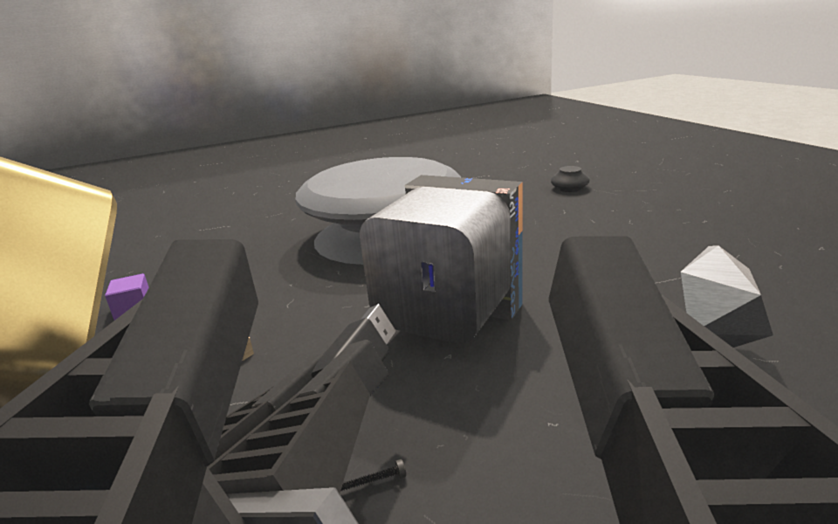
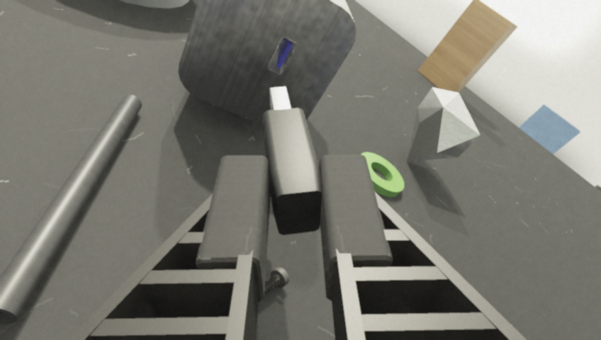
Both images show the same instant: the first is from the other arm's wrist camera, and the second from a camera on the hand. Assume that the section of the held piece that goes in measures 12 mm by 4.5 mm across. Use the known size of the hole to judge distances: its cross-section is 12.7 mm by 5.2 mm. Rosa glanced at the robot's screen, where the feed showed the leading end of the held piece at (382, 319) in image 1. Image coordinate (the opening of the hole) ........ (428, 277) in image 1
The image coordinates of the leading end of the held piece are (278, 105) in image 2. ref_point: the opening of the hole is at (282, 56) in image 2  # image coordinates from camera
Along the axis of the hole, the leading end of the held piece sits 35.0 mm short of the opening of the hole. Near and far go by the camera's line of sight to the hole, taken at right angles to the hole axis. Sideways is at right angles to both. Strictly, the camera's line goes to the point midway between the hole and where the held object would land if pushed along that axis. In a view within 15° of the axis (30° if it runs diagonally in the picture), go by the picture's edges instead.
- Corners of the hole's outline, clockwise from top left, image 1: (421, 262), (432, 263), (434, 291), (423, 289)
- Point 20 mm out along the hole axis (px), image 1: (404, 300)
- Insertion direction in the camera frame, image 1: [0.48, -0.41, 0.78]
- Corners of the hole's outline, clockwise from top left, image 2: (283, 36), (296, 43), (280, 74), (267, 68)
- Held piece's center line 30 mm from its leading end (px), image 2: (293, 182)
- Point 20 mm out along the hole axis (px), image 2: (280, 81)
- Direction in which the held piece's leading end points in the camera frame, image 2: [-0.15, -0.69, 0.71]
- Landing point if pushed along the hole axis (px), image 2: (281, 55)
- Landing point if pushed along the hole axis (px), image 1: (427, 276)
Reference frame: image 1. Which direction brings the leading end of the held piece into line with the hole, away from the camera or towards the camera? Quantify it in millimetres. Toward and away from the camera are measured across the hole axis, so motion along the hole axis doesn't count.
0 mm
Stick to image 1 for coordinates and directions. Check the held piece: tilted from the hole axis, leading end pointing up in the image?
Yes
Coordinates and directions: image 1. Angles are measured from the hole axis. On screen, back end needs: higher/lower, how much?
Higher, 6°
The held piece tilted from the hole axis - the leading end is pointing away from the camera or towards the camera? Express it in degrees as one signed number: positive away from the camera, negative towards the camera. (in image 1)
+6
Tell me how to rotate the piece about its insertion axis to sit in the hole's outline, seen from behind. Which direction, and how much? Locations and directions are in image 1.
Clockwise, 27 degrees
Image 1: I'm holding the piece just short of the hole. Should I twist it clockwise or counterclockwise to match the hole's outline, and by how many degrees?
Clockwise, 27 degrees.
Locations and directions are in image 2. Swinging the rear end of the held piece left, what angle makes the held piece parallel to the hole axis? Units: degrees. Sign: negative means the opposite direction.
+8
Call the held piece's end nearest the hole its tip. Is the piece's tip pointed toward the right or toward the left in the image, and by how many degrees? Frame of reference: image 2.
Toward the left, 8°
